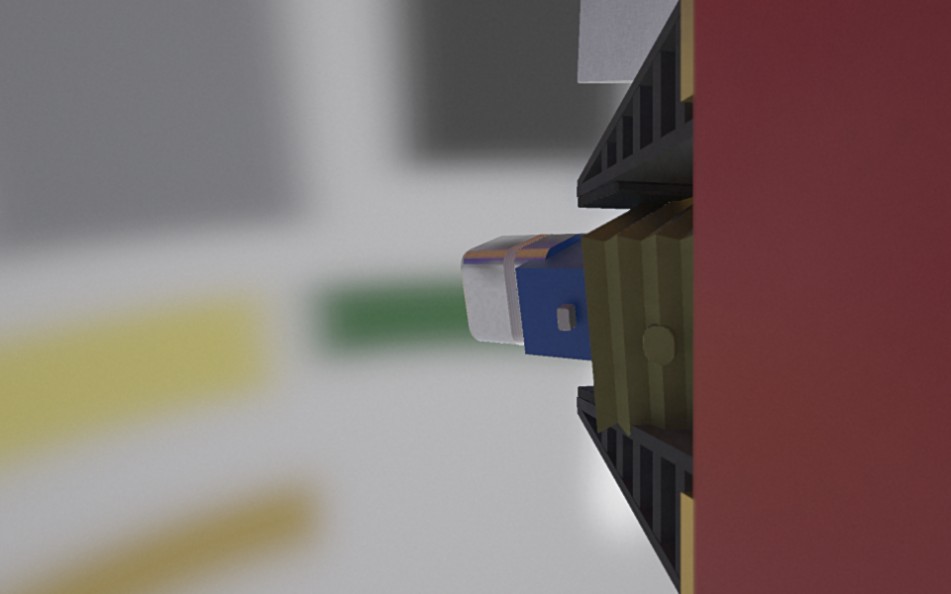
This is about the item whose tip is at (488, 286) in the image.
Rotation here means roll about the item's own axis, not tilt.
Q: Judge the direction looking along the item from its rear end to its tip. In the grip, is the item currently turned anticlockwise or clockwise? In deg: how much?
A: 17° anticlockwise

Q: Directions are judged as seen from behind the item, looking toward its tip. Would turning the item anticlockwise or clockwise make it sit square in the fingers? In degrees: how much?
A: 17° clockwise

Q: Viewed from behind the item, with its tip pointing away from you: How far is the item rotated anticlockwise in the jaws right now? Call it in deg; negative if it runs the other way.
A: 17

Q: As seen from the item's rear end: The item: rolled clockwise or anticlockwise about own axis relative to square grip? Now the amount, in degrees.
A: 17° anticlockwise
